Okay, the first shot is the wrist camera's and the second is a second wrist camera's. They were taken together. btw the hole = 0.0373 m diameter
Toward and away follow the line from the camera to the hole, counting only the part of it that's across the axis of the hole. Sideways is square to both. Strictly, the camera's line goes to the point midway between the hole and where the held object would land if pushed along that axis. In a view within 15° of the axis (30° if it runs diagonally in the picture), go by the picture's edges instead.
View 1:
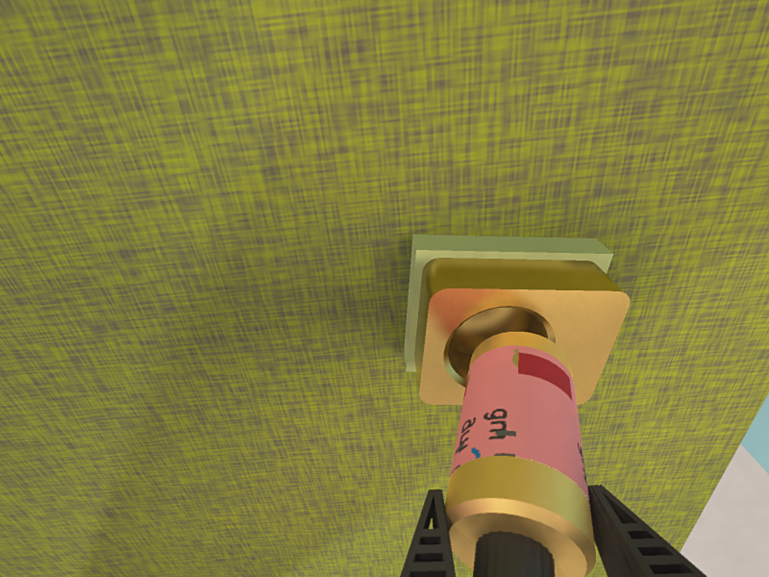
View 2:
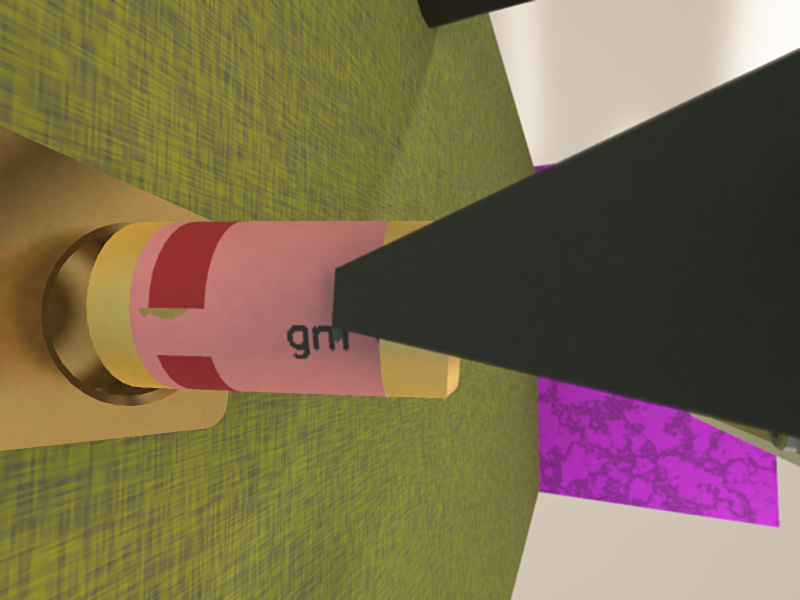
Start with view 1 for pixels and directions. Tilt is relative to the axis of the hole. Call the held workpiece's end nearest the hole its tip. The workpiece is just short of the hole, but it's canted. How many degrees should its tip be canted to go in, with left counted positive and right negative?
+16°
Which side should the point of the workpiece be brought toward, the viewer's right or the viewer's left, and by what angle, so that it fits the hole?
The viewer's left, 16°
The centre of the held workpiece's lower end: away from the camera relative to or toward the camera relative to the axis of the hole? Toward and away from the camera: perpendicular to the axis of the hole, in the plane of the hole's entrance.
Away
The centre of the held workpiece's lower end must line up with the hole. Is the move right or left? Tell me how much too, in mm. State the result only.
Left, 4.5 mm
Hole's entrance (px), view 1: (499,352)
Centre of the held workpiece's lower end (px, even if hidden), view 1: (519,367)
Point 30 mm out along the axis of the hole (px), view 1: (524,415)
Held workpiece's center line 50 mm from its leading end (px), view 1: (515,493)
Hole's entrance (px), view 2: (146,313)
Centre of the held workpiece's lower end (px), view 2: (144,304)
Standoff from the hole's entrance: 6.9 mm
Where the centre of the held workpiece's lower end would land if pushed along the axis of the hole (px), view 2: (122,305)
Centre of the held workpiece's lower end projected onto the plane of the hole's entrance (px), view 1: (513,354)
